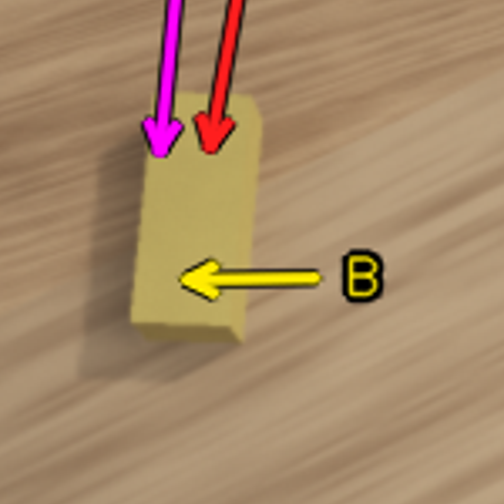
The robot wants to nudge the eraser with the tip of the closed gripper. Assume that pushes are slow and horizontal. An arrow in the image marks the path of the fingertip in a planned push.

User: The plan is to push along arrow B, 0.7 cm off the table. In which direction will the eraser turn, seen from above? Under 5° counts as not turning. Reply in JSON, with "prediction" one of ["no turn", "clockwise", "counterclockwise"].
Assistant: {"prediction": "clockwise"}
